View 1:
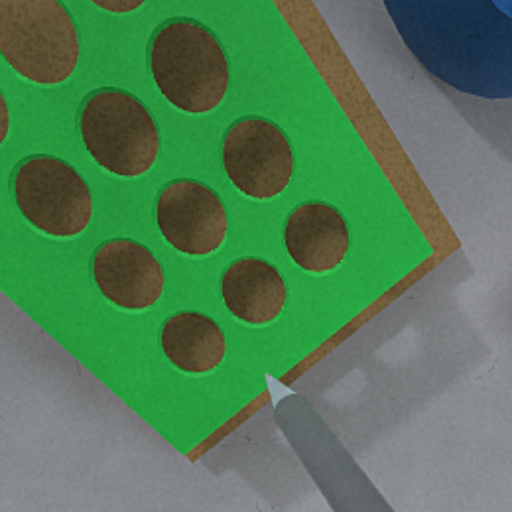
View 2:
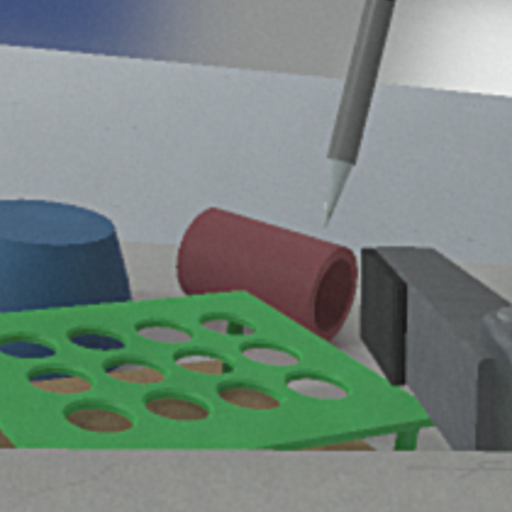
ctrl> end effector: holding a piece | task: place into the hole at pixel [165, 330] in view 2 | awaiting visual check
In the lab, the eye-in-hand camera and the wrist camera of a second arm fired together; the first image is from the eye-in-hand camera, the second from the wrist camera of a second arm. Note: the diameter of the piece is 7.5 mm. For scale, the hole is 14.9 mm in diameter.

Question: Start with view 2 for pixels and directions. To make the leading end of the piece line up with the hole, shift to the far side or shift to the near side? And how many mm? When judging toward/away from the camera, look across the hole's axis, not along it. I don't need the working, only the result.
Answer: far side, 2.4 mm

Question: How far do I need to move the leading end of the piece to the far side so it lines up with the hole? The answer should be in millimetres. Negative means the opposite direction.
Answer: 2.4

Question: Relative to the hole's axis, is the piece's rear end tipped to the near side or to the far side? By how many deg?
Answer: far side, 15°

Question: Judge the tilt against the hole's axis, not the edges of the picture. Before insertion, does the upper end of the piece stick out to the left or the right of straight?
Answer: right

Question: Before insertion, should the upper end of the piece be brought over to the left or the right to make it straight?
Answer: left
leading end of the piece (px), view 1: (266, 375)
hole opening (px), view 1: (258, 160)
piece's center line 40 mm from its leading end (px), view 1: (338, 475)
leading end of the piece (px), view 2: (324, 227)
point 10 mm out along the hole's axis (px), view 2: (169, 293)
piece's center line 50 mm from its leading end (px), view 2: (371, 35)
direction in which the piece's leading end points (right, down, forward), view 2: [-0.25, 0.96, -0.09]
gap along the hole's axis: 33.6 mm
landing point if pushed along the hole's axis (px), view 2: (307, 354)
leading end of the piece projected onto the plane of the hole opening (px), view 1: (266, 332)
